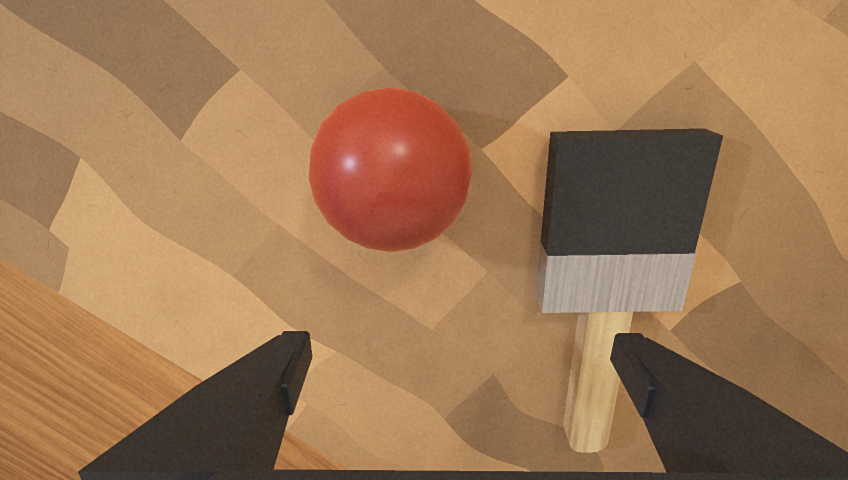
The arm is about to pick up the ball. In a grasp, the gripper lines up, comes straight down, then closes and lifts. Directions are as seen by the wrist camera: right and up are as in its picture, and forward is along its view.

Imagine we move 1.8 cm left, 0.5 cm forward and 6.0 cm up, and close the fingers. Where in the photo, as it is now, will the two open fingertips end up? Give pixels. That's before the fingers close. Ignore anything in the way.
(252, 136) and (542, 137)

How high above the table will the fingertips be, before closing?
3.8 cm

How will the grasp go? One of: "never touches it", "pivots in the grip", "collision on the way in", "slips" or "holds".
slips

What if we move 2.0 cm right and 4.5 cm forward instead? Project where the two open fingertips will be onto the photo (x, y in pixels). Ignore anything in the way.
(392, 318) and (617, 320)

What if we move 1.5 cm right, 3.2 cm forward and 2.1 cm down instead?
(375, 385) and (617, 386)

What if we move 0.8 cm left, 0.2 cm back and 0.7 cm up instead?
(281, 321) and (585, 323)
